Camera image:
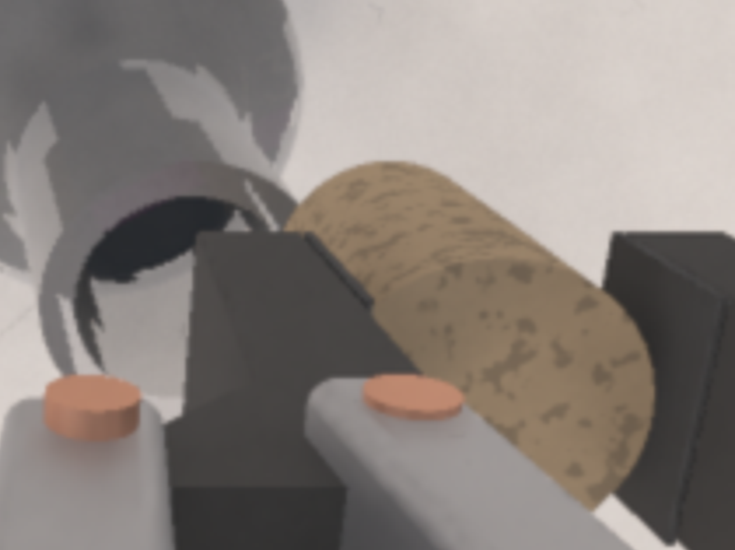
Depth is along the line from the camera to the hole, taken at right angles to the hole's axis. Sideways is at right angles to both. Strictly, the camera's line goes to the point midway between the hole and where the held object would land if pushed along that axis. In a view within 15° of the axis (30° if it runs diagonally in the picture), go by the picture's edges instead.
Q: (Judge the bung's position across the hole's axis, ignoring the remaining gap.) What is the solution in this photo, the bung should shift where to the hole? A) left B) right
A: A
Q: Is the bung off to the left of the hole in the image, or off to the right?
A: It's off to the right.
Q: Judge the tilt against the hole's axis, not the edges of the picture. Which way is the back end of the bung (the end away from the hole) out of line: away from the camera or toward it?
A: Toward it
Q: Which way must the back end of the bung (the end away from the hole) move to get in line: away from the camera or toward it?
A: Away from the camera
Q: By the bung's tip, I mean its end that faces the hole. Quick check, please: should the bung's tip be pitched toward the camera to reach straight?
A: Yes
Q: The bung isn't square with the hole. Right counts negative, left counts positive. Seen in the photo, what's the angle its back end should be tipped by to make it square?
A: -2.2°
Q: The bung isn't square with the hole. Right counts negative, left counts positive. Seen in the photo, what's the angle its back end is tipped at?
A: 2.2°
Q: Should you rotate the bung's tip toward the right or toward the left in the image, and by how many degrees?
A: Toward the left, 2.2°
